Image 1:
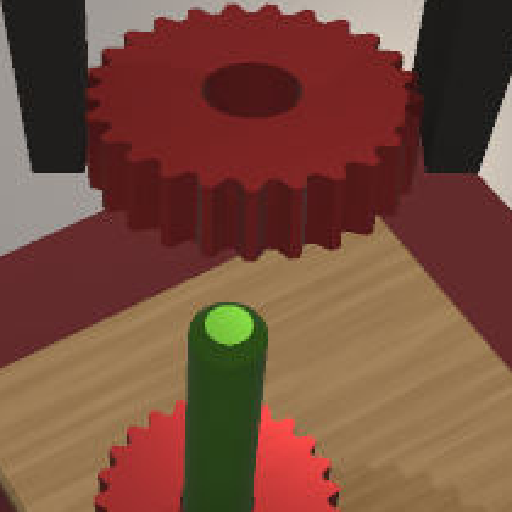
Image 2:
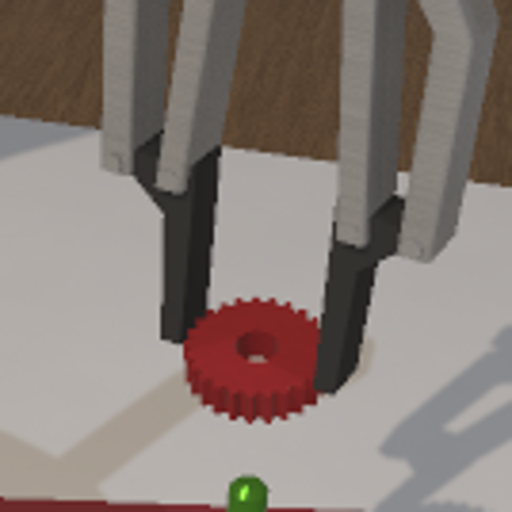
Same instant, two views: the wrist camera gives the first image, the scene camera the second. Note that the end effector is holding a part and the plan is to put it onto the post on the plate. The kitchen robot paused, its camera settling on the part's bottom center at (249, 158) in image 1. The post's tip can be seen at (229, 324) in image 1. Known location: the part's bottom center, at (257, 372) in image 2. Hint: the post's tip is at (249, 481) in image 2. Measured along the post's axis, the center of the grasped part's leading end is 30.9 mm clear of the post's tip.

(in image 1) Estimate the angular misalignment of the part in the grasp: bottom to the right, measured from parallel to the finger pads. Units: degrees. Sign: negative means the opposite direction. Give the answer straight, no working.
+1
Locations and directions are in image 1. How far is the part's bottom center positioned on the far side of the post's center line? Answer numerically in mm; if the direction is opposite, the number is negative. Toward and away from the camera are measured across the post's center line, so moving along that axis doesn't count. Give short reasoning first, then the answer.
Image 1: bottom at (249, 158), post at (229, 324)
Image 2: bottom at (257, 372), post at (249, 481)
Let g be the gap along the axis, d the offset away from image 1's camera, and s the offset to the right in image 1
s ≈ 1.1 mm
In image 1 it looks 17.7 mm out along the axis: 0.58 g + 0.82 d = 17.7
In image 2 it looks 25.9 mm out along the axis: 0.83 g - 0.5 d + 0.25 s = 25.9
Solving: g = 30.8 mm, d = -0.2 mm
Answer: -0.2
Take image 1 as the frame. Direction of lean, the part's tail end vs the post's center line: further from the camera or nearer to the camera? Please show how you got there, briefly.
If it were straight, the part would be seen about 41° from end-on
It's seen about 55° from end-on
Its tail end leans 55 - 41 = 14° further from the camera, so its bottom points nearer to the camera
Answer: Further
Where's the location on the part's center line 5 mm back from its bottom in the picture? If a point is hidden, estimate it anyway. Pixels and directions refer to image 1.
(251, 118)
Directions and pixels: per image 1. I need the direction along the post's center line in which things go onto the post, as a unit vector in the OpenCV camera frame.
[0.00, 0.61, 0.80]
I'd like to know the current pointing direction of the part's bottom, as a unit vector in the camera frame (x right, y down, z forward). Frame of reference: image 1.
[0.01, 0.78, 0.63]
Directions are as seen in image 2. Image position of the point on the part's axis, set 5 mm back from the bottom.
(257, 357)
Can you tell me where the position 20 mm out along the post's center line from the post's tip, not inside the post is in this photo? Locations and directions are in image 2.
(256, 412)
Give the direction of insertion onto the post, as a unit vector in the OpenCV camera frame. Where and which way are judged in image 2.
[-0.05, 0.91, 0.40]
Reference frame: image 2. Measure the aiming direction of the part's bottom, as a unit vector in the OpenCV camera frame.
[0.06, 0.81, 0.59]
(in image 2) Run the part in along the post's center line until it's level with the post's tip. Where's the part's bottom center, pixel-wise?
(245, 479)
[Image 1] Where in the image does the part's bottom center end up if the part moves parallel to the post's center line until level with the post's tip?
(237, 326)
